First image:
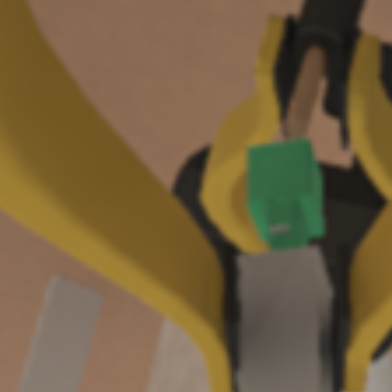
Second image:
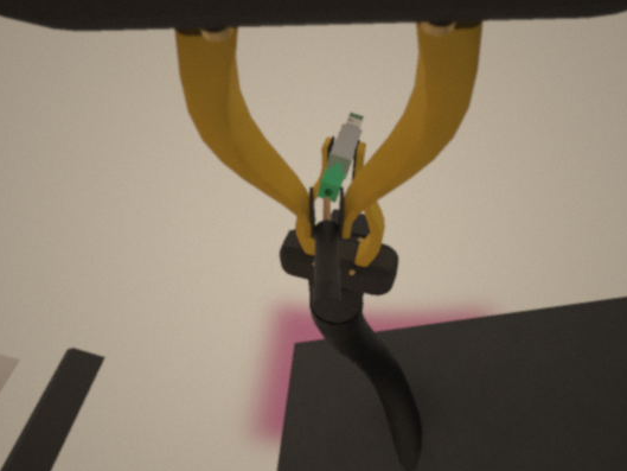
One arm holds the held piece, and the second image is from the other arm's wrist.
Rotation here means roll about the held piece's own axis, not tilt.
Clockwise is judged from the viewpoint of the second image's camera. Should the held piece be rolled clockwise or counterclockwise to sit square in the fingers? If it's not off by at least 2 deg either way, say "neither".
counterclockwise
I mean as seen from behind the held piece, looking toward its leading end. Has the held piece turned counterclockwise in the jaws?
yes
